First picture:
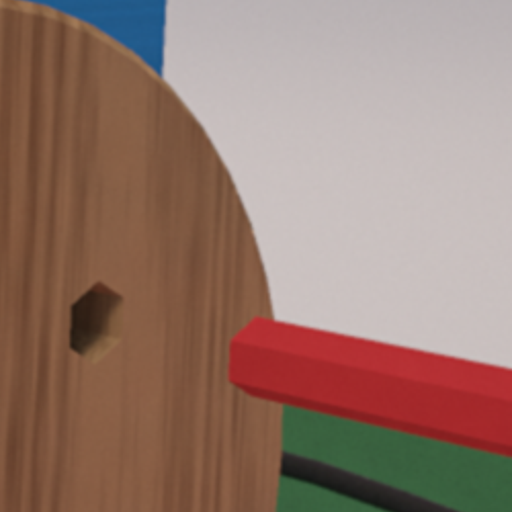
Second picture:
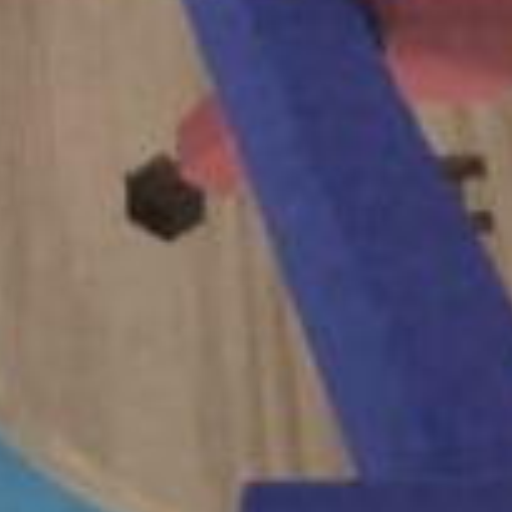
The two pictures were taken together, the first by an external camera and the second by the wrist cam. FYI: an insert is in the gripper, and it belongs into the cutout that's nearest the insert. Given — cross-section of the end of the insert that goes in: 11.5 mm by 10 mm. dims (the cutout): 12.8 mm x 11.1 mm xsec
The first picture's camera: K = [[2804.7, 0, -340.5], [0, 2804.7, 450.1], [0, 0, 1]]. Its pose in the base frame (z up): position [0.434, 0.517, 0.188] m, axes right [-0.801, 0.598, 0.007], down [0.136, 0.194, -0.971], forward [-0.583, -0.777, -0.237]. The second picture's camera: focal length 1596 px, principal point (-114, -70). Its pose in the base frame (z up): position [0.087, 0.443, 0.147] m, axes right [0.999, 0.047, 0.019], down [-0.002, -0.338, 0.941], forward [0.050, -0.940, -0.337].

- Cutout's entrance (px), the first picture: (96, 322)
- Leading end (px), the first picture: (250, 355)
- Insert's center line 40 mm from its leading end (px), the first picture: (485, 407)
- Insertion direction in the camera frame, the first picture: [-0.60, -0.19, 0.78]
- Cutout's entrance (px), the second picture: (165, 197)
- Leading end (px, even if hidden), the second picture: (217, 152)
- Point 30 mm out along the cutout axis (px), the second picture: (218, 152)
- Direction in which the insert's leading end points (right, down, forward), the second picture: [-0.05, 0.34, 0.94]
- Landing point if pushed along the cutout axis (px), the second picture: (164, 198)
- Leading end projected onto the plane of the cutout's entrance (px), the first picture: (97, 322)
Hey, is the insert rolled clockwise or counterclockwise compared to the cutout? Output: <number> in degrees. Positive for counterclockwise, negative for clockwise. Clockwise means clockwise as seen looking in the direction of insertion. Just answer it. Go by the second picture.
0
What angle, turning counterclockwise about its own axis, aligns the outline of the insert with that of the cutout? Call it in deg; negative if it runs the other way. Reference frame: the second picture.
0
